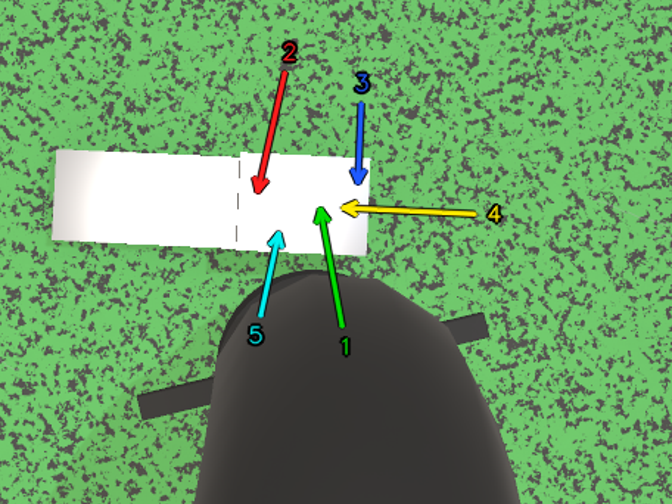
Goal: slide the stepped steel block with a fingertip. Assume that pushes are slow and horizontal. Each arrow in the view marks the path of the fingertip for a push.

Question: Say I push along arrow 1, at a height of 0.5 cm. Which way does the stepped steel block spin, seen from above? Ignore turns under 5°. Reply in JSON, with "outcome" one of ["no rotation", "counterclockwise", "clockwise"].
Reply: {"outcome": "counterclockwise"}
